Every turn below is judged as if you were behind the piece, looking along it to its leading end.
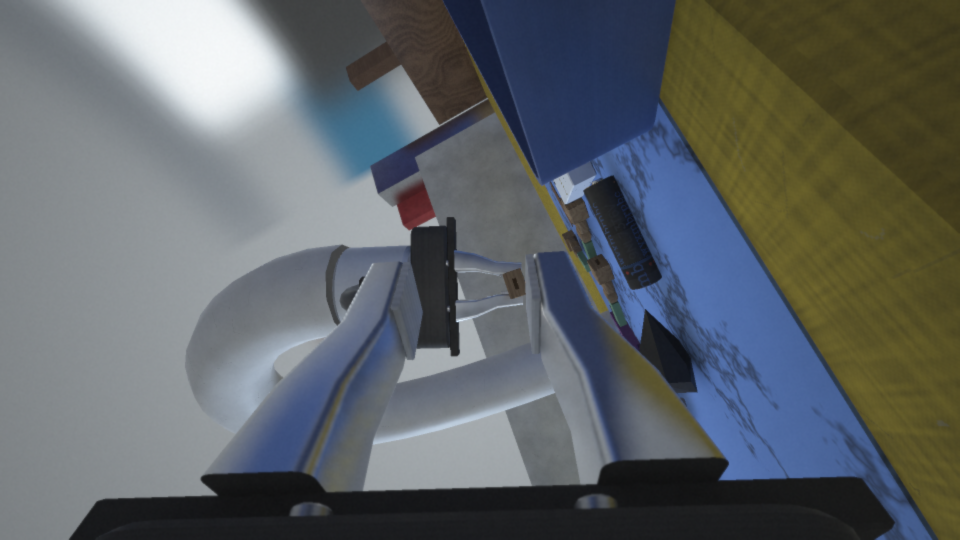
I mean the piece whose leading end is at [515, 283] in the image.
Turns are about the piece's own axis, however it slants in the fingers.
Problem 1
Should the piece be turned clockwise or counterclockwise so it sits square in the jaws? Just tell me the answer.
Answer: counterclockwise
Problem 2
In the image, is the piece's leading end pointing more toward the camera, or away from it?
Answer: toward
